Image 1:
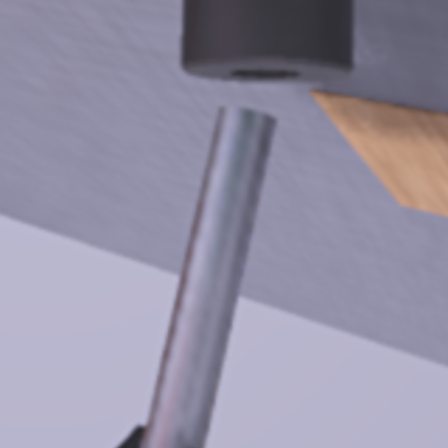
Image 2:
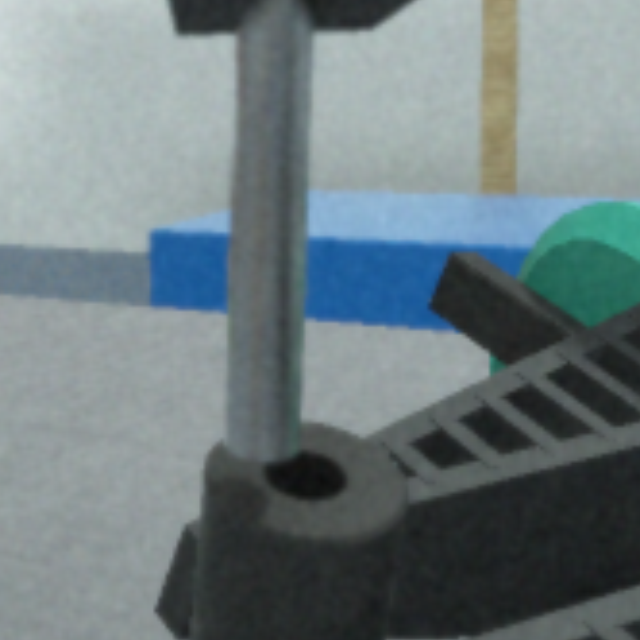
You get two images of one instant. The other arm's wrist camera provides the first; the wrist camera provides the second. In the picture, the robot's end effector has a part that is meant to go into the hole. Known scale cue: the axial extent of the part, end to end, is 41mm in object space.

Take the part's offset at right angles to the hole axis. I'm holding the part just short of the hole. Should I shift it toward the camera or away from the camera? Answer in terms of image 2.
I should shift it away from the camera.

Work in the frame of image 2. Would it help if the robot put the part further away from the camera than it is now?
Yes

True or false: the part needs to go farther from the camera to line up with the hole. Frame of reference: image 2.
True

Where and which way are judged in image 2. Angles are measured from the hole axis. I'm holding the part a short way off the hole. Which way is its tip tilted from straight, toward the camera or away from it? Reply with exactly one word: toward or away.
toward

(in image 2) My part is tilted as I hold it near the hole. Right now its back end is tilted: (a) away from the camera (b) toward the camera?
a

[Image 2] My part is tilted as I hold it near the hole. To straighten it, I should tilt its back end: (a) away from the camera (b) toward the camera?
b

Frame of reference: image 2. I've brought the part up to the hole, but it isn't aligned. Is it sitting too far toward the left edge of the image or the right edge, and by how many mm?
The left edge, 3.3 mm

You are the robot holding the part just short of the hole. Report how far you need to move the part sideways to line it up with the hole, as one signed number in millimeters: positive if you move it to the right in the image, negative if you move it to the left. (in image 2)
+3.3 mm

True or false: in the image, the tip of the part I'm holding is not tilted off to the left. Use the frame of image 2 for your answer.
True

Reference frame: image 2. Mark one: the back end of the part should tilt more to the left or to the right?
right
